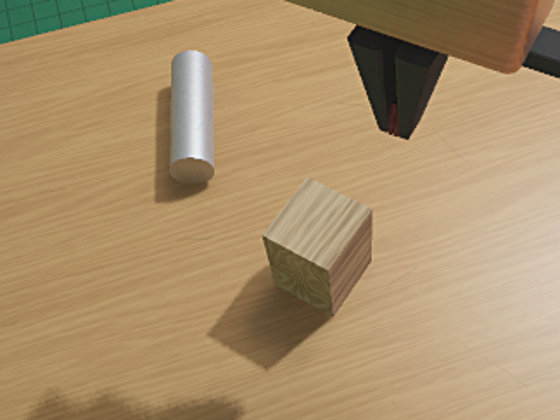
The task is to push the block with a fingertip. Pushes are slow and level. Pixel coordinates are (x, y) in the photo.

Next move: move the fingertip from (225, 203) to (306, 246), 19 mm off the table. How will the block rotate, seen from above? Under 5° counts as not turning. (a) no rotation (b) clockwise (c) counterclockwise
a
